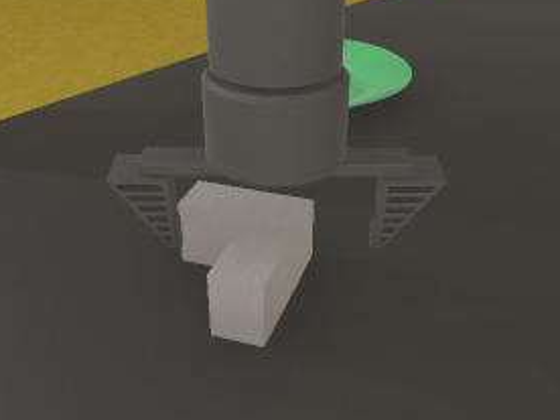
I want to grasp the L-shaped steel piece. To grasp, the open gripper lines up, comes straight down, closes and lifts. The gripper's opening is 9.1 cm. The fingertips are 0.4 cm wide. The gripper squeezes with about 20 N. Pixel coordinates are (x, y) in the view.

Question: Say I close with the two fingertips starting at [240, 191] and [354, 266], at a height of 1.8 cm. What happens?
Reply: It slips out as the fingers close.
